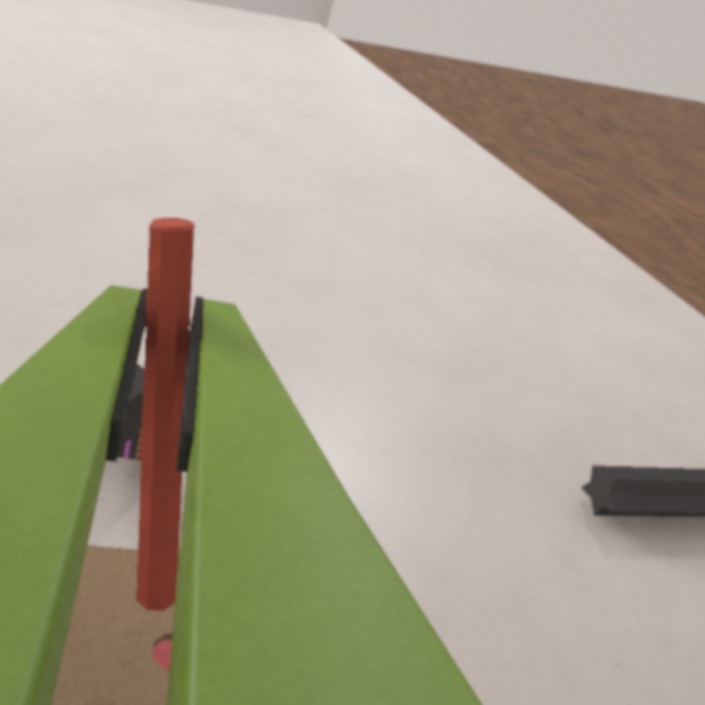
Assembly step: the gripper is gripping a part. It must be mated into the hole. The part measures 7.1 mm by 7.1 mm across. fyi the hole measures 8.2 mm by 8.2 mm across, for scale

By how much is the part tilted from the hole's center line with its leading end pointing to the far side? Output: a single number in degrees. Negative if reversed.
-3
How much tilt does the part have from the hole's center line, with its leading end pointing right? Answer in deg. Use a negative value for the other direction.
+9
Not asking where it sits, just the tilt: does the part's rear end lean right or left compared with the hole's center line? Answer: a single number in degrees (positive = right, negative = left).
-9
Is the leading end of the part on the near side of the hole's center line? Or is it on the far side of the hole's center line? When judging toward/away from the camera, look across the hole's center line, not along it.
near side
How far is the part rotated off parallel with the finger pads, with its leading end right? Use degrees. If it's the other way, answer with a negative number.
+6
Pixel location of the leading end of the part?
(156, 598)
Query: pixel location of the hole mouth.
(174, 652)
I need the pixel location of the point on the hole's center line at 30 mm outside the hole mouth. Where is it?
(205, 519)
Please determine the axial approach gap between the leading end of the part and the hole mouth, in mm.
12.8 mm
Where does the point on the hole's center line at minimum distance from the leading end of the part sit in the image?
(187, 597)
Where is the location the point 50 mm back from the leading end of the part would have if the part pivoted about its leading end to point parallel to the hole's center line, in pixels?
(210, 350)
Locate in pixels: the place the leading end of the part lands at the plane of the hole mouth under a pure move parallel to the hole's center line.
(144, 653)
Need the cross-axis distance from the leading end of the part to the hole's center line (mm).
5.6 mm
